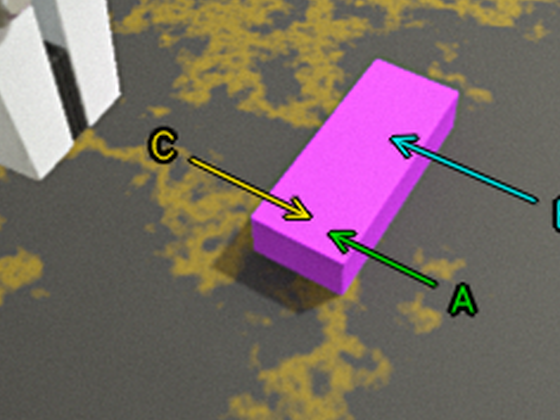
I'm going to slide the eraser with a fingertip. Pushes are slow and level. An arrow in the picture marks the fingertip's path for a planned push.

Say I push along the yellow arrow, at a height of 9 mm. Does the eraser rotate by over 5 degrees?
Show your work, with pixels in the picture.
The push goes from (191, 159) to (307, 216).
In the picture, it goes mostly right.
The center of mass is at (361, 167). Projected to the push's height, it's at (361, 162).
The push's line passes below the center of mass.
Pushing right, below the center of mass, turns it counterclockwise.
Answer: Yes
